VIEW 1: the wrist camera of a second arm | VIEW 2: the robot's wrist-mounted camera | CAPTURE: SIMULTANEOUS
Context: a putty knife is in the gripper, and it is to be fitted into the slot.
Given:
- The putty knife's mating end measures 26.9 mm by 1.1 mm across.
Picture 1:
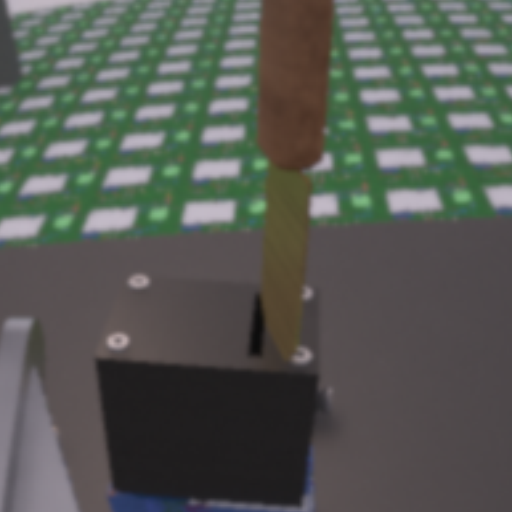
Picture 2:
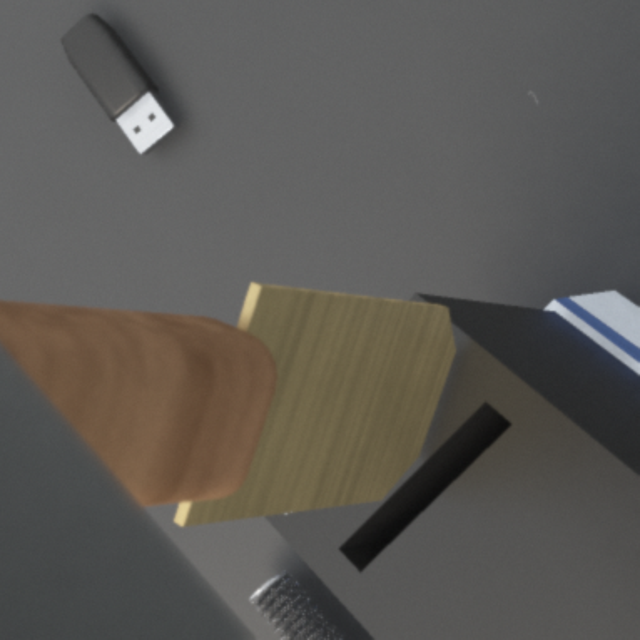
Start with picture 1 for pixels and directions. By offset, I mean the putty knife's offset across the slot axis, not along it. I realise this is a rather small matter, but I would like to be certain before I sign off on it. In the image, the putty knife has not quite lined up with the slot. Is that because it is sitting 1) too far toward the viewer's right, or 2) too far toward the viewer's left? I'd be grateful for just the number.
1
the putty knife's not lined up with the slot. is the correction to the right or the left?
to the left
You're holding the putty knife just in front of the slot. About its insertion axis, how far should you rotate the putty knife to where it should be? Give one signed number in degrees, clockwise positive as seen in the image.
+22°
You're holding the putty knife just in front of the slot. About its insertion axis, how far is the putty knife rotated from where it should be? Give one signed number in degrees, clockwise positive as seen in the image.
-22°
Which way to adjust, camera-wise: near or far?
Far.
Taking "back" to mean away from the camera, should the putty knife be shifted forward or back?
back
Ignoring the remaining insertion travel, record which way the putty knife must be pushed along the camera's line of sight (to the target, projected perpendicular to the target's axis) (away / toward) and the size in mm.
Away, 11 mm
